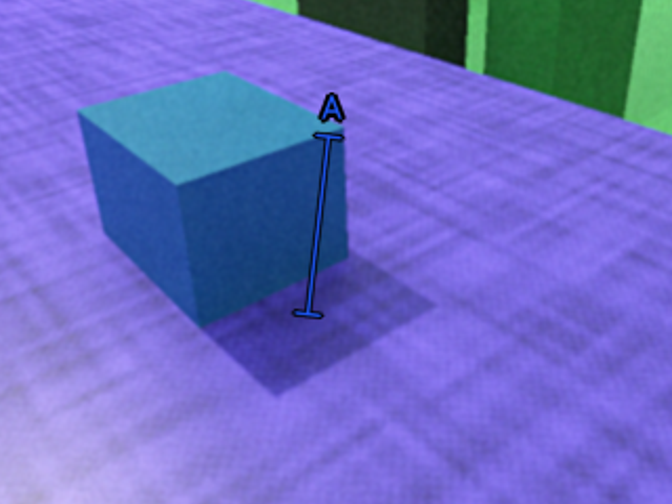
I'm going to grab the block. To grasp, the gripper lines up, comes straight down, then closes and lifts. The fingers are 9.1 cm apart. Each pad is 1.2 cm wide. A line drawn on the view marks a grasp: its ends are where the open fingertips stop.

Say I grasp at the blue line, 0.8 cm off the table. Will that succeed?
No.
